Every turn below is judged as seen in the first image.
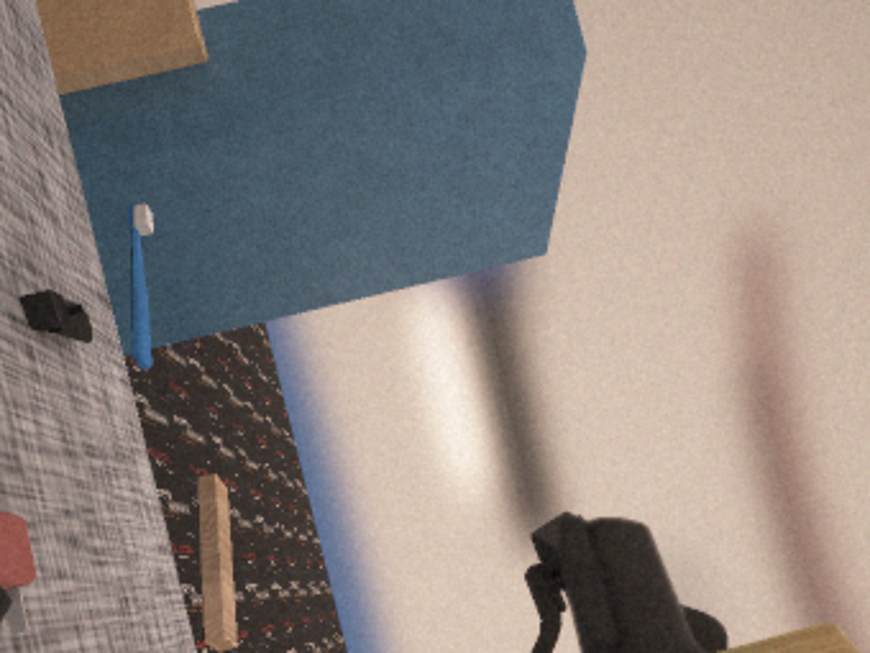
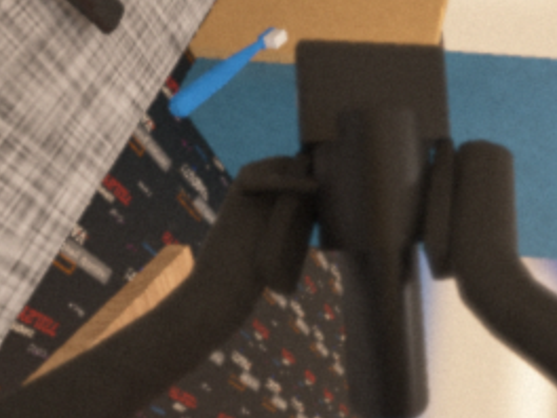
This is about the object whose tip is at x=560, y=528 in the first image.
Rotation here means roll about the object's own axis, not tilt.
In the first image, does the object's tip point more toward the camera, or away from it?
Toward
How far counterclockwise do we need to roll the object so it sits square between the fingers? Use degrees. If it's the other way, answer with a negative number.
-22
